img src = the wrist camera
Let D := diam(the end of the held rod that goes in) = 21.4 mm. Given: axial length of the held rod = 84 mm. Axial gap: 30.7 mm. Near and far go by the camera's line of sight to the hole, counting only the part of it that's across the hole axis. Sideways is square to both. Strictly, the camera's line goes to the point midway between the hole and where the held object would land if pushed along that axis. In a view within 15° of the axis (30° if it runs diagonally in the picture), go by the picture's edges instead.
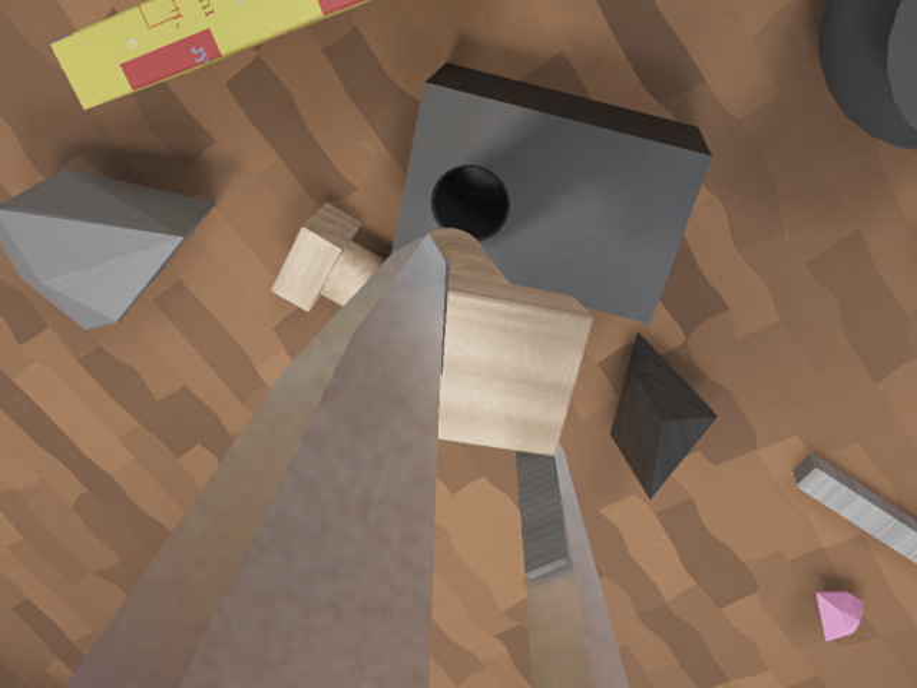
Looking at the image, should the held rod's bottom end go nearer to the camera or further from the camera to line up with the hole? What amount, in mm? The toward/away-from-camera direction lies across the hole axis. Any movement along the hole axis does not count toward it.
Nearer, 7.9 mm
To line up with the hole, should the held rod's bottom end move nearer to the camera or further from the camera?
Nearer
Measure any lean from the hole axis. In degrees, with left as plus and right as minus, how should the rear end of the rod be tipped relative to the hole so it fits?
+11°
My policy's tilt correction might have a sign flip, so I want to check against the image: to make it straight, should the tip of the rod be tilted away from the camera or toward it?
The tip should be tilted toward the camera.
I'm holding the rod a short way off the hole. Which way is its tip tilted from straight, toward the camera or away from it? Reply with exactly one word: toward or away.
away
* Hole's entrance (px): (470, 204)
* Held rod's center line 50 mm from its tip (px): (473, 320)
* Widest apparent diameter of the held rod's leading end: 65 px
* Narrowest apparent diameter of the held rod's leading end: 62 px
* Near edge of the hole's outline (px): (484, 171)
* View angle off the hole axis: 19°
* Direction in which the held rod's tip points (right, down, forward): [-0.13, -0.32, 0.94]
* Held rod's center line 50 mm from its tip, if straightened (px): (409, 351)
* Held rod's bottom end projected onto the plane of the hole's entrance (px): (463, 229)
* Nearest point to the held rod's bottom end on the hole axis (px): (454, 239)
